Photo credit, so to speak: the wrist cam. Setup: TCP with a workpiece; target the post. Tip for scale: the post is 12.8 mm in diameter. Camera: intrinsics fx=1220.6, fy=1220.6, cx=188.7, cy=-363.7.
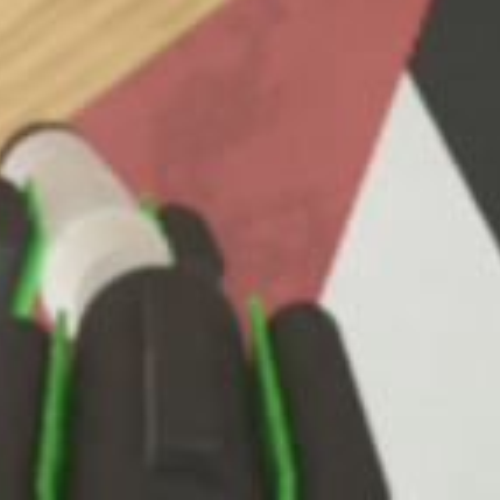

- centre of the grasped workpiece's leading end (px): (158, 349)
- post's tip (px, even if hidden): (139, 323)
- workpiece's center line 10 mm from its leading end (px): (161, 415)
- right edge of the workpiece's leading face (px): (245, 350)
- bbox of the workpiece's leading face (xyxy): [71, 262, 244, 436]
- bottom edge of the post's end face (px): (139, 344)
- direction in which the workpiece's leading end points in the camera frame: [-0.05, 0.00, 1.00]
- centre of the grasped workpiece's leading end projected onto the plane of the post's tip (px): (139, 320)
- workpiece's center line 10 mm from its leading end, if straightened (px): (189, 397)
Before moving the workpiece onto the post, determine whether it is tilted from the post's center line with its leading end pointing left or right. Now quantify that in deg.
14° right
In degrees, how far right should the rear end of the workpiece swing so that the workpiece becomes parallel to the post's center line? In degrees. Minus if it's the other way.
+14
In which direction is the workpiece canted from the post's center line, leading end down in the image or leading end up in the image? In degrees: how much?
8° up
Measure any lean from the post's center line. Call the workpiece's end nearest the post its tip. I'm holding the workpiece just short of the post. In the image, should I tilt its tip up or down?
Down
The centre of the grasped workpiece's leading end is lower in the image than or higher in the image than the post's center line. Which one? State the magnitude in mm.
0 mm
